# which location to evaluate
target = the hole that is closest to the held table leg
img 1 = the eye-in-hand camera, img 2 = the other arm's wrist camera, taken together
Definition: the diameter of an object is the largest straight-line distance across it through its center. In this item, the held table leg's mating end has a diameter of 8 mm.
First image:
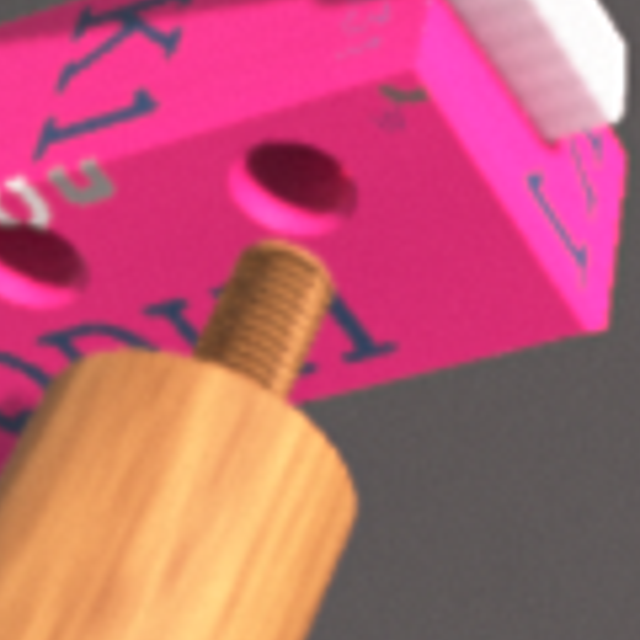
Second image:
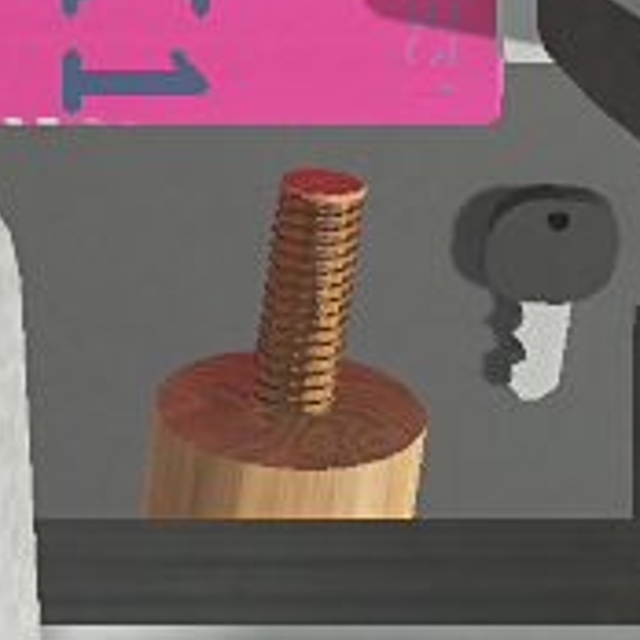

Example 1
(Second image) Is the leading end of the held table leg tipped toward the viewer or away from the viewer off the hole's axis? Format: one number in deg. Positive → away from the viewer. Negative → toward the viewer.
+4
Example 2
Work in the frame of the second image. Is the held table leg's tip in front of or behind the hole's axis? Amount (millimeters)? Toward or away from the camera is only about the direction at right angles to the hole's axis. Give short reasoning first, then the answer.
The second image: leading end at (323, 181), hole at (319, 94)
The first image: leading end at (286, 275), hole at (294, 188)
Let g be the gap along the axis, d the offset away from the second image's camera, and s the offset to the right in the second image
s ≈ 0.3 mm
In the second image it looks 7.6 mm out along the axis: 0.95 g - 0.3 d = 7.6
In the first image it looks 6.7 mm out along the axis: 0.72 g + 0.59 d - 0.37 s = 6.7
Solving: g = 8.4 mm, d = 1.3 mm
=> Behind, 1.3 mm
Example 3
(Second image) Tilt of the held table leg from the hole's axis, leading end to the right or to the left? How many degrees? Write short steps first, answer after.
Leading end at (323, 181)
20 mm back along its center line: (292, 405)
If it were straight, that would be at (325, 398)
The difference has a component of 33.1 px to the left
At about 11.33 px/mm, that's 33.1 / 11.33 = 2.9 mm
Its back end leans asin(2.9 / 20) = 8° that way, so its leading end points to the right
=> Right, 8 deg
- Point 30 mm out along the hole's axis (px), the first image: (224, 482)
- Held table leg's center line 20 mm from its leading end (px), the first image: (196, 466)
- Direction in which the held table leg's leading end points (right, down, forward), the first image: [0.24, -0.77, 0.59]
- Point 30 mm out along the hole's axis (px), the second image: (322, 424)
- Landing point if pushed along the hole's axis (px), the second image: (322, 89)
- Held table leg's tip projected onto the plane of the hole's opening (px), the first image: (304, 199)
